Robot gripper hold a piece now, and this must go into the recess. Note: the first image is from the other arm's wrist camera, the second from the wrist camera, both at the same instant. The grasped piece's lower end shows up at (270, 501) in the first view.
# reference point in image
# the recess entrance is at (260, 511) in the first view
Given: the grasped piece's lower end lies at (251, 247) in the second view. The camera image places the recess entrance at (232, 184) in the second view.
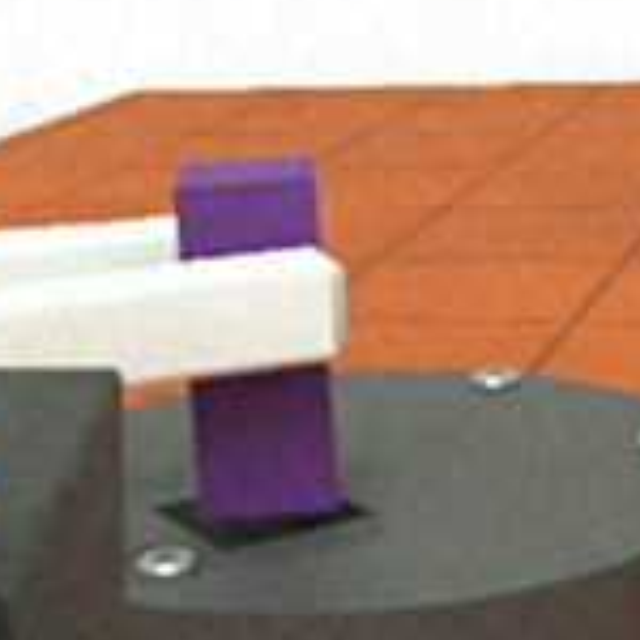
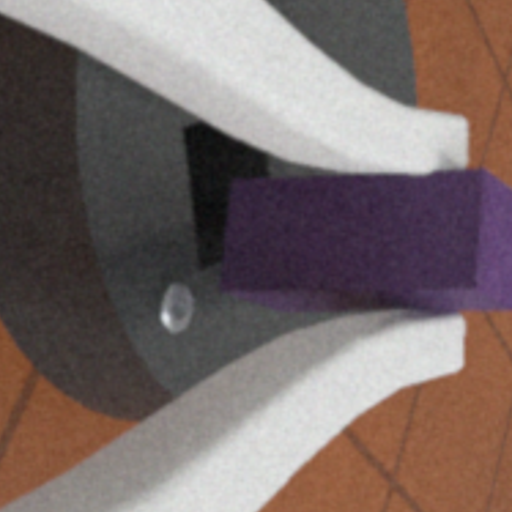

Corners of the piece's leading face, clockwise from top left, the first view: (210, 490), (329, 480), (333, 514), (207, 524)
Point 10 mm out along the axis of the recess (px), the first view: (254, 423)
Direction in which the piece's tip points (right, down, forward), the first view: [0.07, 0.99, 0.14]
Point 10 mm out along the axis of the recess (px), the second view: (297, 185)
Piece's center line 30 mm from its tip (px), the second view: (463, 242)
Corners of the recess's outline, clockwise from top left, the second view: (182, 127), (261, 103), (276, 235), (199, 271)
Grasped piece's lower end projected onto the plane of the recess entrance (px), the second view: (227, 246)
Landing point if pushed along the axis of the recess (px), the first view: (272, 535)

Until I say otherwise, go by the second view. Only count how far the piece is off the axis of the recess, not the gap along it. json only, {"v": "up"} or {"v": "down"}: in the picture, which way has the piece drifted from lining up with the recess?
{"v": "down"}

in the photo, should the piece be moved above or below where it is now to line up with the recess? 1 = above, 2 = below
1

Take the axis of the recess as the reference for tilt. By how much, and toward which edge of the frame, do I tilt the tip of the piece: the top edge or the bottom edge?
3° toward the top edge

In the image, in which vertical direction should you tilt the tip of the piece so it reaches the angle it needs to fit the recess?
Up

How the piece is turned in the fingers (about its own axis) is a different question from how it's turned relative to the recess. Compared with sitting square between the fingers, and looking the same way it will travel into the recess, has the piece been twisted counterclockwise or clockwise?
clockwise

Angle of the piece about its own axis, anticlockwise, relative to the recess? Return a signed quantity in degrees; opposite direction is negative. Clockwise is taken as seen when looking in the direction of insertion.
-27

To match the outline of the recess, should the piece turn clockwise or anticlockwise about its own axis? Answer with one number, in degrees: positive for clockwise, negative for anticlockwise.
-27

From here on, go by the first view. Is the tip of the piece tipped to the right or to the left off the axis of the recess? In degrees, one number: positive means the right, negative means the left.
0
